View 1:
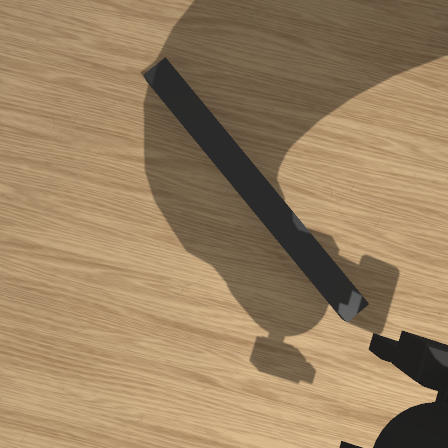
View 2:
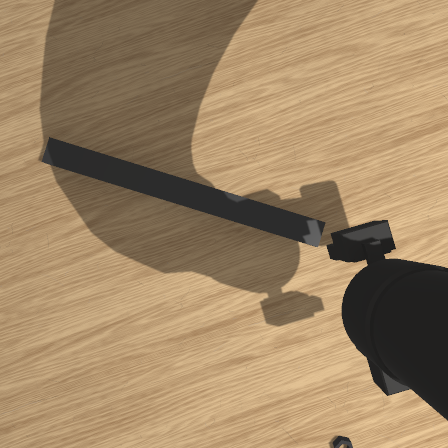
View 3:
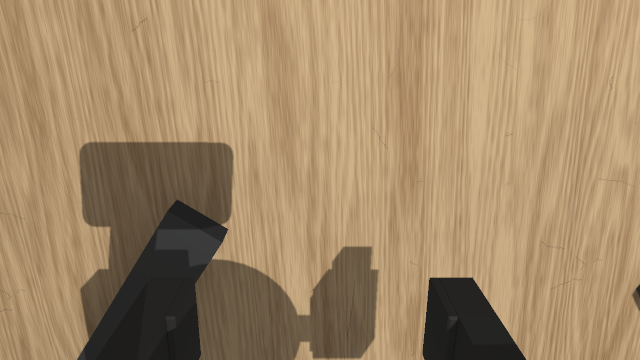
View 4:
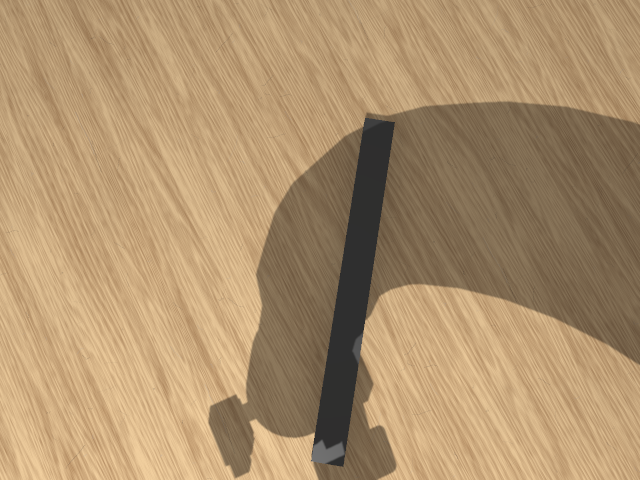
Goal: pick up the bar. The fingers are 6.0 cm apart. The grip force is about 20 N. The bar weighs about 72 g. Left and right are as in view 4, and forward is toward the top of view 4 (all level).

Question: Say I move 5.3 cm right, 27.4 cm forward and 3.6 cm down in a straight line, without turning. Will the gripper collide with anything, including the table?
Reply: No.
